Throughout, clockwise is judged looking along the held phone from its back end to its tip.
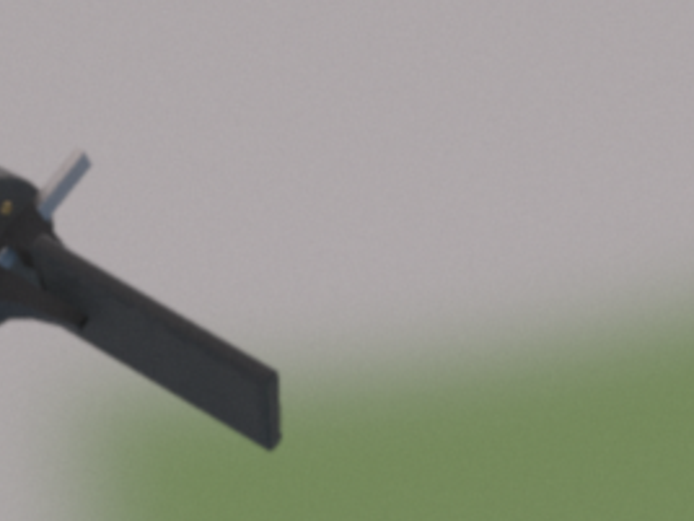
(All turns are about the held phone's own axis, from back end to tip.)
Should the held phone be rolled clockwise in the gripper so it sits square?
yes
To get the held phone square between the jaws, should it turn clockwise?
yes
